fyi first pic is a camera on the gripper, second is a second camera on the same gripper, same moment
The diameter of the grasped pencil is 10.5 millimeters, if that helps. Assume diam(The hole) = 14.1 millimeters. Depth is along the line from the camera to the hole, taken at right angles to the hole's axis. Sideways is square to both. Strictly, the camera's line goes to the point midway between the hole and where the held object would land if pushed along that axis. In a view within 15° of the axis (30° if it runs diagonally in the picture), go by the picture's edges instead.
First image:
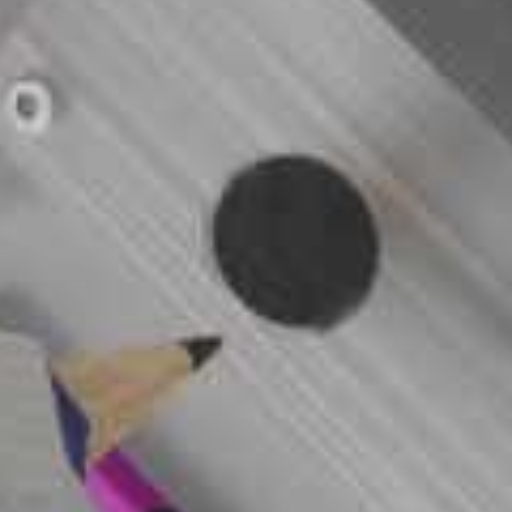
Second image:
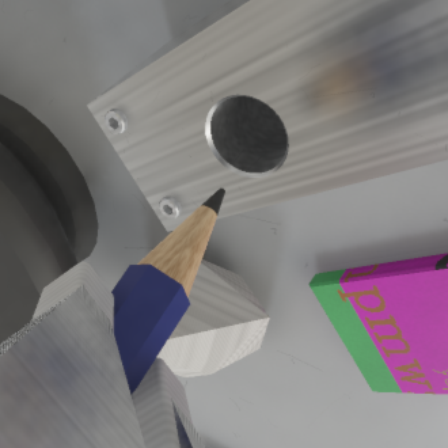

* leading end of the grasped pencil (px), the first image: (218, 341)
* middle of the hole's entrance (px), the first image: (288, 245)
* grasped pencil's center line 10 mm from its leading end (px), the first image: (125, 385)
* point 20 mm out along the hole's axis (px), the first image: (170, 318)
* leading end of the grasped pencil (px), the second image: (222, 190)
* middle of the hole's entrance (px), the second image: (245, 138)
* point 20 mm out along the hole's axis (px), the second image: (181, 204)
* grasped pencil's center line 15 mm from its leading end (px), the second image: (172, 266)
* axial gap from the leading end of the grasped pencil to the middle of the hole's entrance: 14.0 mm
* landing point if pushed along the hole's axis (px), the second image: (265, 143)
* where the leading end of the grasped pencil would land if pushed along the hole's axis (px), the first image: (297, 288)
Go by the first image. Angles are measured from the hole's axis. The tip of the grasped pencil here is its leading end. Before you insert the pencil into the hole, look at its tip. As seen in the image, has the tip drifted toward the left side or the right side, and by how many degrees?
The right side, 14 degrees
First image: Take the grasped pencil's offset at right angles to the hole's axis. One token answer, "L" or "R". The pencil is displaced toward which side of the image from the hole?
R
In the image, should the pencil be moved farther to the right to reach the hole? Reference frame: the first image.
No
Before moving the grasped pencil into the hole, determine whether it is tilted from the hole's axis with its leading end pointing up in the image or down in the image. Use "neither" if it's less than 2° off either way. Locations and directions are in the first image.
up
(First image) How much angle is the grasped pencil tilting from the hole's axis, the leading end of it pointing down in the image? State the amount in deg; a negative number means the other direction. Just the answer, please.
-5
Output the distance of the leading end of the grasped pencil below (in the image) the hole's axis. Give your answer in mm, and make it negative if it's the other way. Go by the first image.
3.4
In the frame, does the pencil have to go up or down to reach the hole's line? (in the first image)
It has to go up in the frame.
